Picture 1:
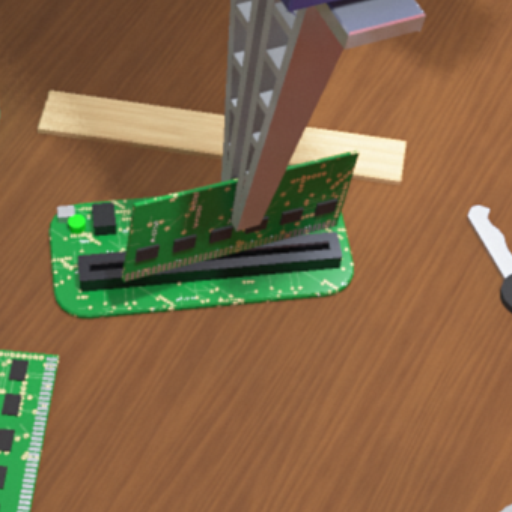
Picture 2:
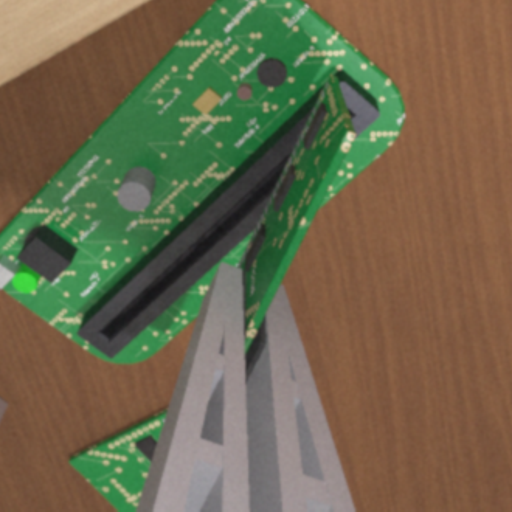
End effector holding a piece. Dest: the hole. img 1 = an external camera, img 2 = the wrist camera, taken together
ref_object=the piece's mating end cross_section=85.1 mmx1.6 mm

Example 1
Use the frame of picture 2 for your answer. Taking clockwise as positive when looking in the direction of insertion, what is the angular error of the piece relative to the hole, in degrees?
-18°
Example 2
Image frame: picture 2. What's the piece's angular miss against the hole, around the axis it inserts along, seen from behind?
18 degrees counterclockwise
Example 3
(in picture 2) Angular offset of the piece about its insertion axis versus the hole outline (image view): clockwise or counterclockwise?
counterclockwise
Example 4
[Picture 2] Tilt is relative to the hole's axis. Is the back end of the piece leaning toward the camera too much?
Yes
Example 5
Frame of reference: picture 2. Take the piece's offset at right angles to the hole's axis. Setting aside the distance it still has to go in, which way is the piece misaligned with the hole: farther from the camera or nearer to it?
Nearer
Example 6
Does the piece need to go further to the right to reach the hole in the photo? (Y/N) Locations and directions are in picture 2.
N
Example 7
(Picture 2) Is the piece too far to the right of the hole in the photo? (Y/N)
Y
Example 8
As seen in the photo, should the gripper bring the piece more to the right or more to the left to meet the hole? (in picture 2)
It should bring it more to the left.
